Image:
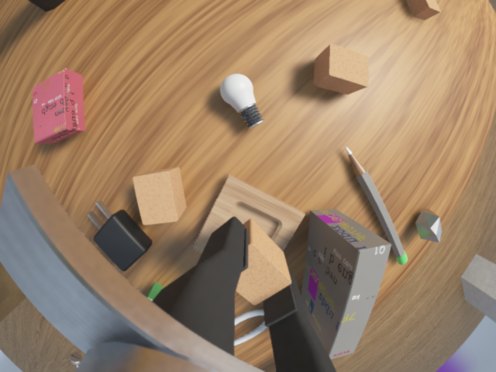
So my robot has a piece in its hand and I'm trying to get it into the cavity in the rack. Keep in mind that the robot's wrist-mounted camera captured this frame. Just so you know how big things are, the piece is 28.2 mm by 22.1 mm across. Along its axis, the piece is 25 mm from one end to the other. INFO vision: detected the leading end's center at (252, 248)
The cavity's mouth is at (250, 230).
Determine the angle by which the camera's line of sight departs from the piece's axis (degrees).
31°
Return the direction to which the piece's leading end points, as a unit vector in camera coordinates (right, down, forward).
[0.00, -0.25, 0.97]
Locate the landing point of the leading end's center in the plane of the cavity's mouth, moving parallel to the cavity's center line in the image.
(248, 231)
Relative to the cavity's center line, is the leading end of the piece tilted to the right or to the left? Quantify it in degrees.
right, 5°
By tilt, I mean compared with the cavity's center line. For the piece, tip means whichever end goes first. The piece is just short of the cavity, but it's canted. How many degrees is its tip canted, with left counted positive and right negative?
-5°
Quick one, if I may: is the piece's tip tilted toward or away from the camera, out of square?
Toward
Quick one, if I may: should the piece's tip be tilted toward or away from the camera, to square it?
Away
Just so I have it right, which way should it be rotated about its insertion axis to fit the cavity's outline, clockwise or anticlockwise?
Anticlockwise
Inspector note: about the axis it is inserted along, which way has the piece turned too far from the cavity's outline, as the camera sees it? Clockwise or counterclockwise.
clockwise
